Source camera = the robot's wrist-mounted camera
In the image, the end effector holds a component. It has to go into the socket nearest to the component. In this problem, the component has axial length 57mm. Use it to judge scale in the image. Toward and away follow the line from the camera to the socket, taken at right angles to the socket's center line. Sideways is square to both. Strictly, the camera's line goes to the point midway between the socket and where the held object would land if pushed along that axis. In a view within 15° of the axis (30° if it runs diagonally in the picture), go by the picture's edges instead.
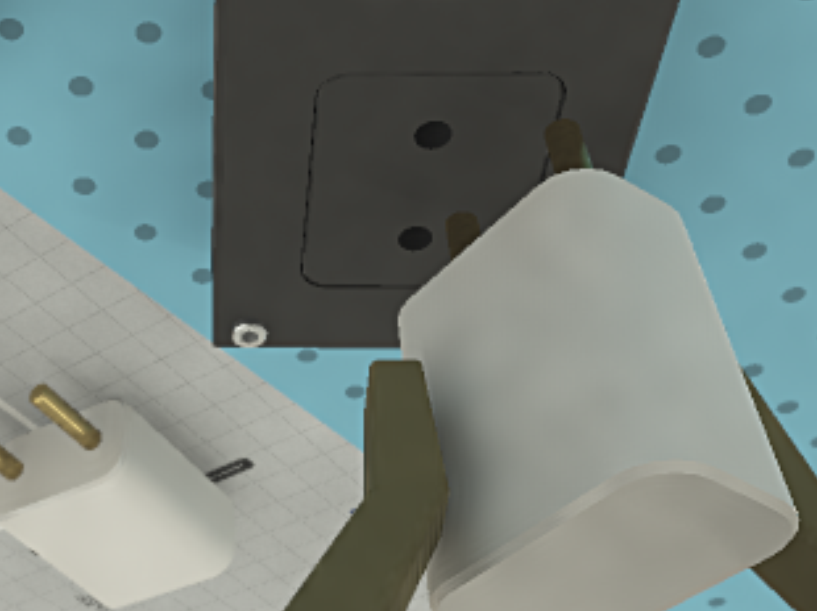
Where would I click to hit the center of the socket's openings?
[423, 189]
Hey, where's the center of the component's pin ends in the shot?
[509, 177]
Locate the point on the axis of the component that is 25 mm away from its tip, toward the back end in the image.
[543, 319]
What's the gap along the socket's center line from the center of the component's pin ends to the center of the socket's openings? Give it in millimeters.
4 mm
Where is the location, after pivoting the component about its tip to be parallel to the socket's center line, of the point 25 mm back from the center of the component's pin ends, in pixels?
[554, 320]
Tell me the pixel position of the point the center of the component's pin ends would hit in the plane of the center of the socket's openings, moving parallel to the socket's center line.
[503, 158]
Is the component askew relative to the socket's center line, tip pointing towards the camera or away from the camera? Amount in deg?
1° away
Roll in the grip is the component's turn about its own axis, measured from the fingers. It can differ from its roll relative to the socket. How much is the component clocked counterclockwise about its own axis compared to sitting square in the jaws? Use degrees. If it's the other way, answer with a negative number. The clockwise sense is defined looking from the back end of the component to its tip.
-32
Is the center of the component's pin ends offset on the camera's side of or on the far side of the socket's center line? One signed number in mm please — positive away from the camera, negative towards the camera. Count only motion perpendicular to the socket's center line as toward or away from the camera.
-2
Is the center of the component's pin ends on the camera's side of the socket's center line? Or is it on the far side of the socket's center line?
Camera's side
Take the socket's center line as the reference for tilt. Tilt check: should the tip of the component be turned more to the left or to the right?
left
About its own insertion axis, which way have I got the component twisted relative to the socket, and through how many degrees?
Clockwise, through 32 degrees.
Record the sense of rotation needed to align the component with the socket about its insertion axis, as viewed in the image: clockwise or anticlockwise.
anticlockwise
